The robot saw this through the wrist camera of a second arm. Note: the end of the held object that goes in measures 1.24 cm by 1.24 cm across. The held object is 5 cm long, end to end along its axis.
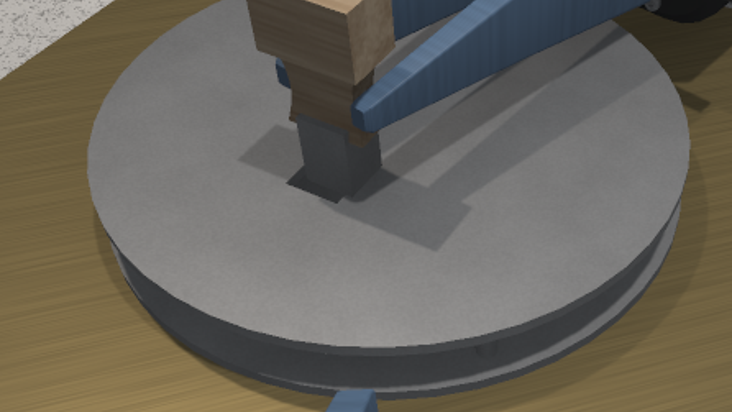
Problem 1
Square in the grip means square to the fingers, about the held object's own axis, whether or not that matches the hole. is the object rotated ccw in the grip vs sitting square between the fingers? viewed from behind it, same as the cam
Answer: yes
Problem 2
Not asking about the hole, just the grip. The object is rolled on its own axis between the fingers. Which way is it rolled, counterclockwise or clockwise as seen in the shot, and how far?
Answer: Counterclockwise, 11°
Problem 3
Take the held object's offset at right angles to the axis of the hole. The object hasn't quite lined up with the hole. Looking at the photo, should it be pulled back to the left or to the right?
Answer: It should be pulled back to the left.
